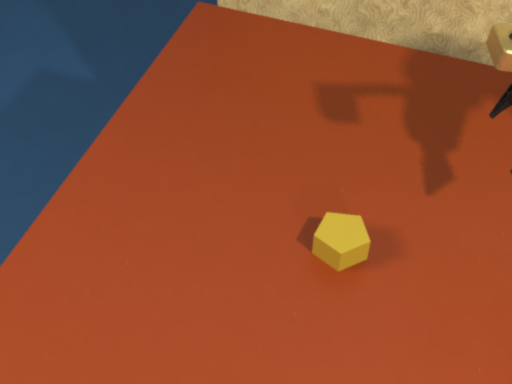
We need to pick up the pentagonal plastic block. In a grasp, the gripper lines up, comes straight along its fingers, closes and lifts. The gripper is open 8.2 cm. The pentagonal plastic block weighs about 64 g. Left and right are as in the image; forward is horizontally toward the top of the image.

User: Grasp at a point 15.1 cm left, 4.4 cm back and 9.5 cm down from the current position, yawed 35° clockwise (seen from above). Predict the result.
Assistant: It's held firmly, and lifts cleanly.
